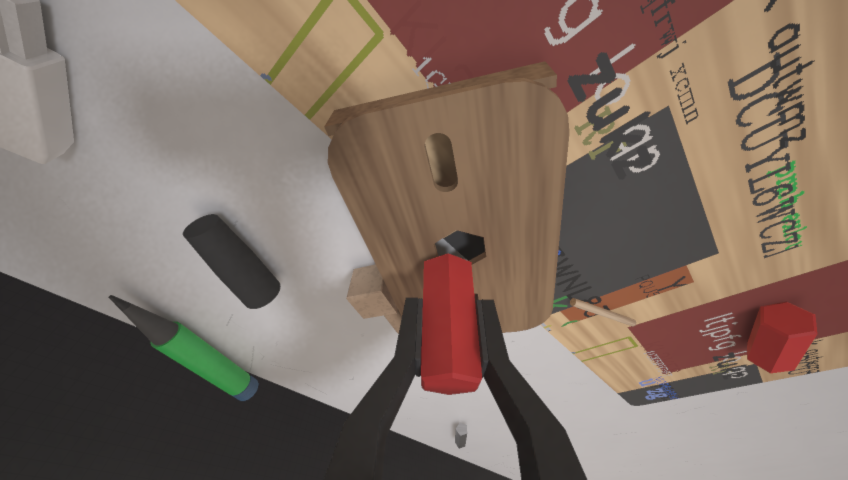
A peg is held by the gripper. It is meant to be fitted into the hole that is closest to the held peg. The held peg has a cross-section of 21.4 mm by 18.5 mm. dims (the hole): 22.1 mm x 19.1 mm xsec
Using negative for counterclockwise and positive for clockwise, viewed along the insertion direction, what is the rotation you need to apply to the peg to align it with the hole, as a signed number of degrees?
-13°
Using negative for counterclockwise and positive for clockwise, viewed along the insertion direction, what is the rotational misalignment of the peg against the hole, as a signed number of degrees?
+13°
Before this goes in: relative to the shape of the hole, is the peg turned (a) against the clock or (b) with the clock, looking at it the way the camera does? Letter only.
b
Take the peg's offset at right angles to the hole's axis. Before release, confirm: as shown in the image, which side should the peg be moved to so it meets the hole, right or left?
Right
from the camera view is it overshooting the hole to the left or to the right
to the left
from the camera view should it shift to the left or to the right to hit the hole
to the right
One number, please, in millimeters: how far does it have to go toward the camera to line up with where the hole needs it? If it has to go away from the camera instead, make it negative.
+8 mm
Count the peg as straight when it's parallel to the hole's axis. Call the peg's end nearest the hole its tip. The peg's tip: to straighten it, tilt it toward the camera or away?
Away, by 6°.
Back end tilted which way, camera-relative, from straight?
Away from the camera.
